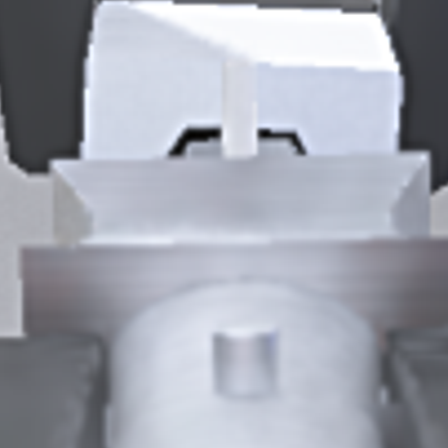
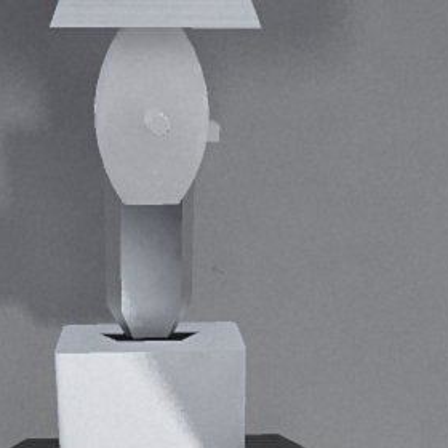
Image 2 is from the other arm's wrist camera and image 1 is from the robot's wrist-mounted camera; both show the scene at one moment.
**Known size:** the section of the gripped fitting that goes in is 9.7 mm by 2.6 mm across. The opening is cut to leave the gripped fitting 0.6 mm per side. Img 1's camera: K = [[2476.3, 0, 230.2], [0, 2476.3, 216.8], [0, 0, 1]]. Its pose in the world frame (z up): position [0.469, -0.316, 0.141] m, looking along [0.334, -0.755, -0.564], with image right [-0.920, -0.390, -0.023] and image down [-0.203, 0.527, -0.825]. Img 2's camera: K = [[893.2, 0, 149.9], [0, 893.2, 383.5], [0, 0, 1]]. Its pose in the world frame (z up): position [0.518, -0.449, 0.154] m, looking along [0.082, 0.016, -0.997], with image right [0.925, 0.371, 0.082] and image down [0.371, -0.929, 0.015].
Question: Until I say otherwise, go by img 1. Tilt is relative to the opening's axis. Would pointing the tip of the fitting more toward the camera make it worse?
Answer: No

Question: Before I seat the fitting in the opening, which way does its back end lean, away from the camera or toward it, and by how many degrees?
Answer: Toward the camera, by 5 degrees.

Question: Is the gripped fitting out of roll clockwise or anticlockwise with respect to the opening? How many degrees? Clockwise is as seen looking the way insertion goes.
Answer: 5° anticlockwise

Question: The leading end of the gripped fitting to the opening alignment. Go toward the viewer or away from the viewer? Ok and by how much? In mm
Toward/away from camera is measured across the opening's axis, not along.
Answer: 0.4 mm away

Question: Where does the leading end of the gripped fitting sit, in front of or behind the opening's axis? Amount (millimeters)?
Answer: 0.4 mm in front
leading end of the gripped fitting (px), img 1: [240, 151]
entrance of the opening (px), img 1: [239, 155]
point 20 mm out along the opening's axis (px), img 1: [246, 250]
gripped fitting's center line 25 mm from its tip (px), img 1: [242, 234]
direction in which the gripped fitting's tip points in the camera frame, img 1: [0.00, -0.21, 0.98]
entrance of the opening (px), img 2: [150, 336]
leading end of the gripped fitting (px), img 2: [149, 335]
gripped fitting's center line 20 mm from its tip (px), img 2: [150, 156]
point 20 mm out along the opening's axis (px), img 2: [146, 156]
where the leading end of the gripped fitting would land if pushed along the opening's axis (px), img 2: [149, 337]
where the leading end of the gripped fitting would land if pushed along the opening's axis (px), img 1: [240, 150]
